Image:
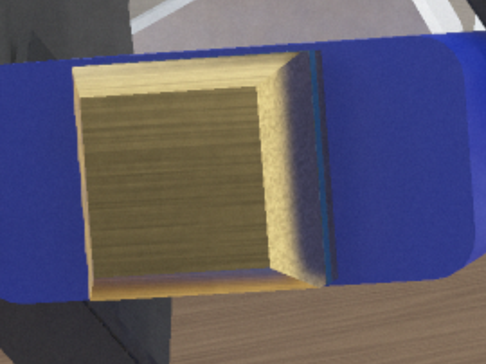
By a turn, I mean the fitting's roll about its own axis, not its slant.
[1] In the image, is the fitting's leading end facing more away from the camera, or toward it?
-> toward

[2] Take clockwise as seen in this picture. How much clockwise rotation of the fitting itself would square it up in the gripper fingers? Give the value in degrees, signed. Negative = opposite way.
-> -25

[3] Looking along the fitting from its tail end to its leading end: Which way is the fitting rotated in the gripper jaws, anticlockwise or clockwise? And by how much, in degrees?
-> 25° anticlockwise
